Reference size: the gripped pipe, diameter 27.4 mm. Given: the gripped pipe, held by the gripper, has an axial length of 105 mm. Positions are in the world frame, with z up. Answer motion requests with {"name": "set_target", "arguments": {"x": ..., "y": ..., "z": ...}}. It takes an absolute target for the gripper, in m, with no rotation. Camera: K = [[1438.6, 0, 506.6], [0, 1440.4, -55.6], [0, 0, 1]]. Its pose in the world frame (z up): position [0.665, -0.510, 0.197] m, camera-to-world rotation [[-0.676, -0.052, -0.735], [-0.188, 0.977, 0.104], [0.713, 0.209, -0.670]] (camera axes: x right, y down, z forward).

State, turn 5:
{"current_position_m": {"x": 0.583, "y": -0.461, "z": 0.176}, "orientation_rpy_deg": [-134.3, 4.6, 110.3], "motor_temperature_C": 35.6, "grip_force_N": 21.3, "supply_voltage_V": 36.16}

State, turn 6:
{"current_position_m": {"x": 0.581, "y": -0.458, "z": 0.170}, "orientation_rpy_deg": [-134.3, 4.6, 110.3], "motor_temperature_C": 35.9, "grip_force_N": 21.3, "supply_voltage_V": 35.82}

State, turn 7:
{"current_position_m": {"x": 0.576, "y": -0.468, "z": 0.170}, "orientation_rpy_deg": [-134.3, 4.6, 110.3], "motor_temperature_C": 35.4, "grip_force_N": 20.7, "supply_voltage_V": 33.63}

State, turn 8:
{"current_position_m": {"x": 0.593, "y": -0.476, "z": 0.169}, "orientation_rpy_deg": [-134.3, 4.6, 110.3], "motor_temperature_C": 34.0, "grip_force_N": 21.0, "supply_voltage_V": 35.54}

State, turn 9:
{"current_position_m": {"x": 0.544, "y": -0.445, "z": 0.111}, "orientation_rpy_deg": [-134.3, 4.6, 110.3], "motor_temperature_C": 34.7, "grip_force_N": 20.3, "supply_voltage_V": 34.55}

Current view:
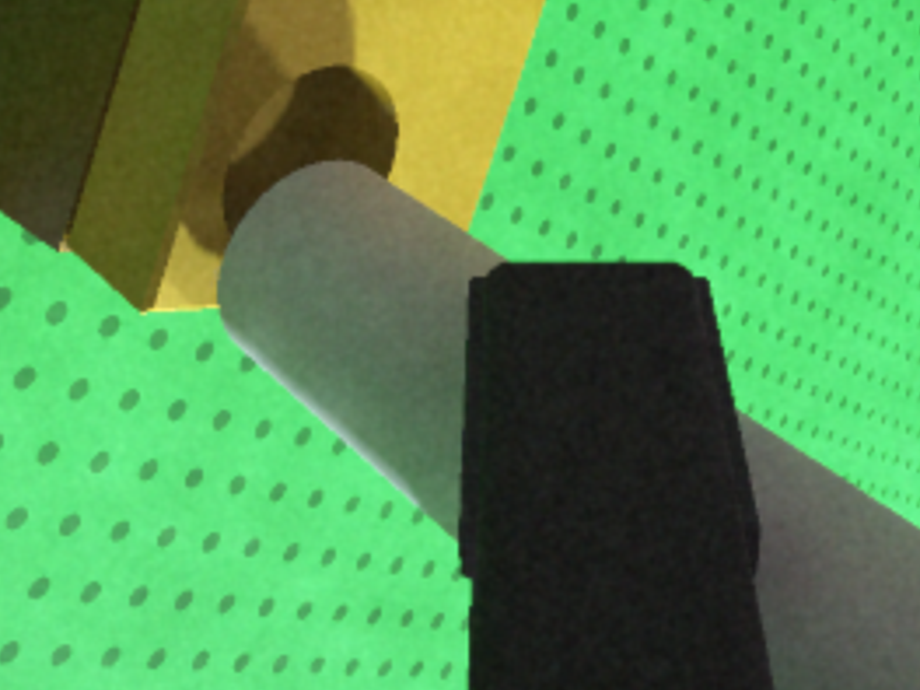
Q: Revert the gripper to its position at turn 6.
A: {"name": "set_target", "arguments": {"x": 0.581, "y": -0.458, "z": 0.170}}
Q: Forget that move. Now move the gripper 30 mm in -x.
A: {"name": "set_target", "arguments": {"x": 0.514, "y": -0.445, "z": 0.111}}
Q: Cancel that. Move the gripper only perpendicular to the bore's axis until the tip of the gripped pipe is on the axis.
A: {"name": "set_target", "arguments": {"x": 0.541, "y": -0.455, "z": 0.112}}
